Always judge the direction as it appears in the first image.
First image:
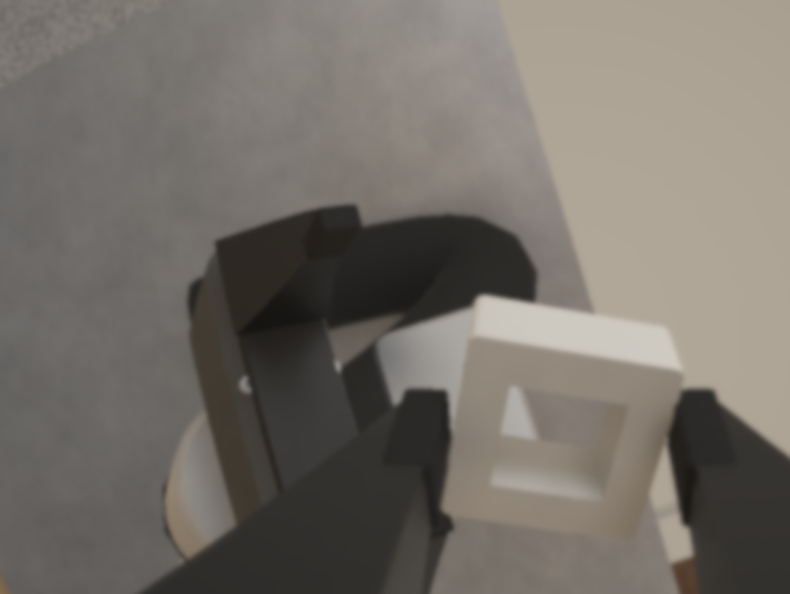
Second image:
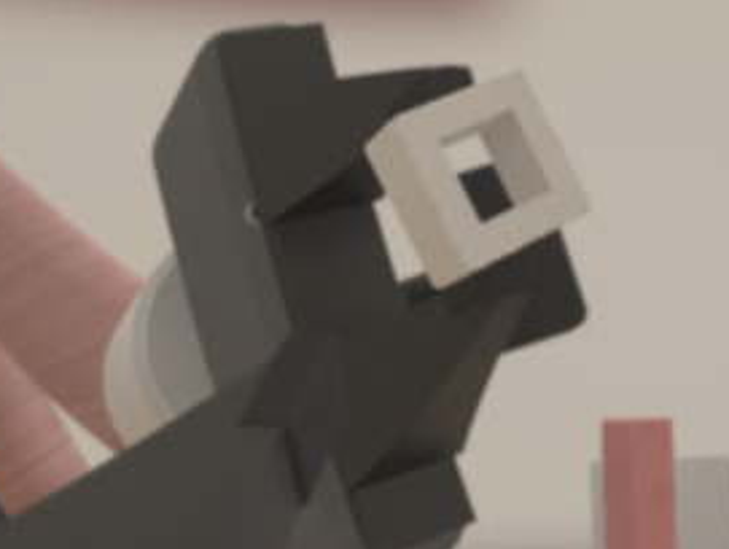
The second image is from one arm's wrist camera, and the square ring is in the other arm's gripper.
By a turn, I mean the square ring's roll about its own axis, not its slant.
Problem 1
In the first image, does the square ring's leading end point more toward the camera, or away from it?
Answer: Away
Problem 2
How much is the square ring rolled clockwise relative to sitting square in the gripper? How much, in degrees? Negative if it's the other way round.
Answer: 11
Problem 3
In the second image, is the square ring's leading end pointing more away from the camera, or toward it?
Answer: Toward
